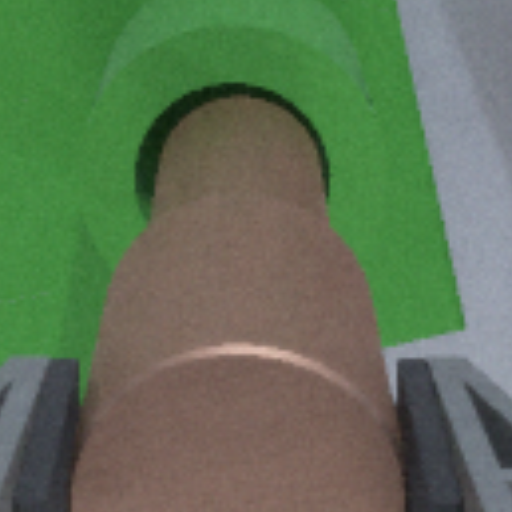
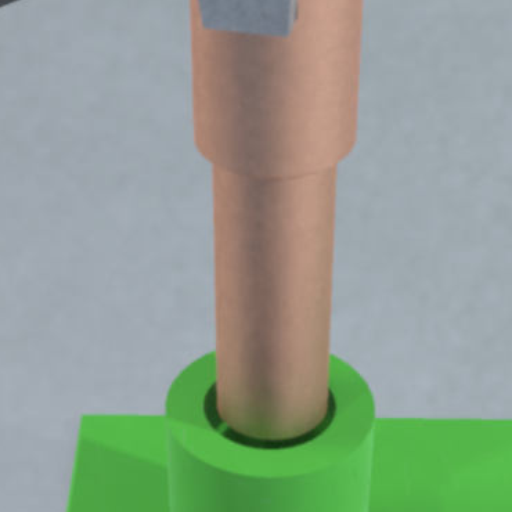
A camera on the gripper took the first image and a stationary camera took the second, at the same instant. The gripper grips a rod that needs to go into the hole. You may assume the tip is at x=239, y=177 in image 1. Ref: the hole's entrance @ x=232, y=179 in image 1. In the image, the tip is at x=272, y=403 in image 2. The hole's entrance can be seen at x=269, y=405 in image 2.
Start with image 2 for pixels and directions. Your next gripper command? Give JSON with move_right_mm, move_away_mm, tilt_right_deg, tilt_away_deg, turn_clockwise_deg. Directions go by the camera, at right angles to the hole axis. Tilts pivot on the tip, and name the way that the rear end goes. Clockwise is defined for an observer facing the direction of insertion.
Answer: {"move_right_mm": -0.5, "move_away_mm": 1.0, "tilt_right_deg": 0, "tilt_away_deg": 0, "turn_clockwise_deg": 0}
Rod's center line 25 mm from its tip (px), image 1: x=239, y=234
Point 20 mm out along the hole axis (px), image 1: x=231, y=224
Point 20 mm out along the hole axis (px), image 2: x=270, y=317
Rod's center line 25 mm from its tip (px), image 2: x=273, y=290
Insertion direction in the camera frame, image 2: [0.04, 0.78, 0.62]
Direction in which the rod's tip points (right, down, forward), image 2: [0.04, 0.79, 0.62]
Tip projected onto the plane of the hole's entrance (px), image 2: x=272, y=408
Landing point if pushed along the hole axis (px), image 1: x=239, y=174
